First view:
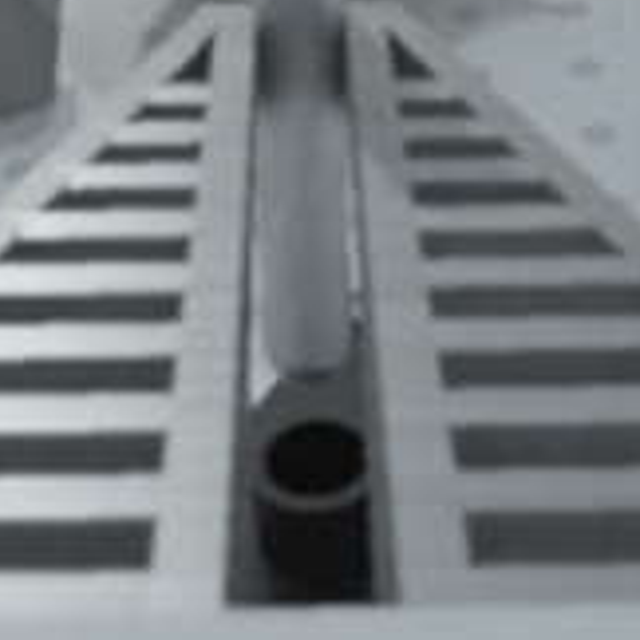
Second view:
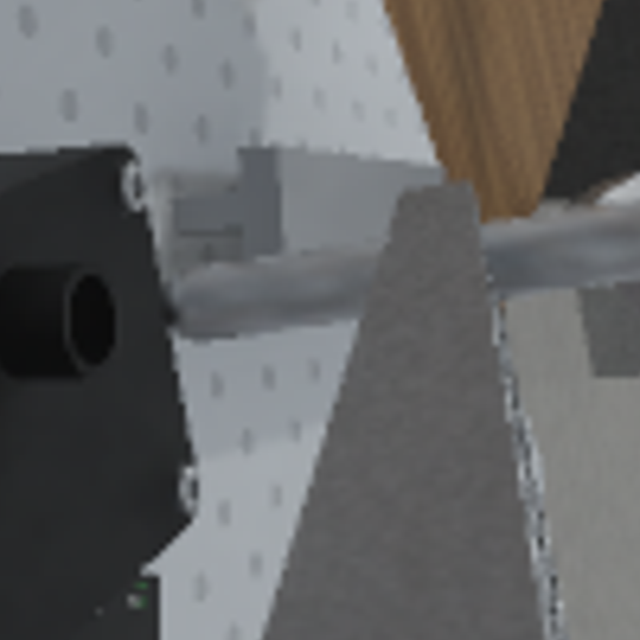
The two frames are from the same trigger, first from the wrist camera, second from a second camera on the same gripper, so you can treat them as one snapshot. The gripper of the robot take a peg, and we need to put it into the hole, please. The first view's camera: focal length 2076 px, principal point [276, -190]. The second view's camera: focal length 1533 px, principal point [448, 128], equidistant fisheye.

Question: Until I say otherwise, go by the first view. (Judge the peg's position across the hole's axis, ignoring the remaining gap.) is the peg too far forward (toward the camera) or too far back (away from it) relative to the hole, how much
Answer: too far back, 1 mm
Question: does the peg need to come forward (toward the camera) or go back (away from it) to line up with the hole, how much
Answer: forward, 1 mm
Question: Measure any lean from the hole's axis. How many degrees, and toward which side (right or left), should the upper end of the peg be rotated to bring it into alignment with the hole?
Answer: 5° to the left
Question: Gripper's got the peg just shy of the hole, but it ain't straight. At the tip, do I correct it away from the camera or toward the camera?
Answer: Away
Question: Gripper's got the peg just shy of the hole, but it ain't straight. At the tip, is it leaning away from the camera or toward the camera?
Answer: Toward
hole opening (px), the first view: [316, 457]
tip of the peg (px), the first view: [307, 377]
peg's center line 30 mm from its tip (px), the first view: [301, 55]
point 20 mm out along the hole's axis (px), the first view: [296, 277]
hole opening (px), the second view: [93, 320]
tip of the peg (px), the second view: [164, 309]
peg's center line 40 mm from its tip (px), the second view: [554, 252]
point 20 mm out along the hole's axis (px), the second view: [267, 312]
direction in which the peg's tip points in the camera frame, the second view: [-0.98, 0.16, 0.11]
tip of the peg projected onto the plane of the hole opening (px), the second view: [96, 312]
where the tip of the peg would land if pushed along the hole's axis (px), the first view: [315, 448]
